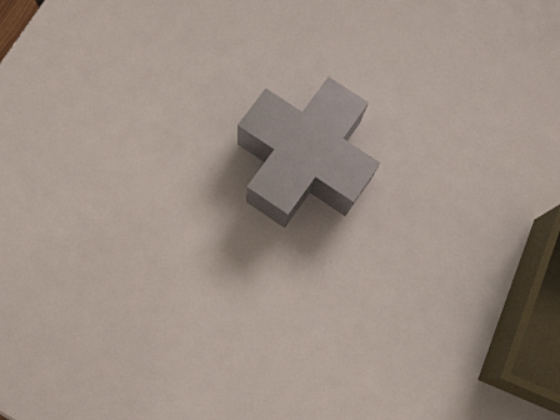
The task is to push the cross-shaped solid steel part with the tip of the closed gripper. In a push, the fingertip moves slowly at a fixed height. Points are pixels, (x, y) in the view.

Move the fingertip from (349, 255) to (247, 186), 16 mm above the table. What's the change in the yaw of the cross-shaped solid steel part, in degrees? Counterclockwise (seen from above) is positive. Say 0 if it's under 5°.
-39
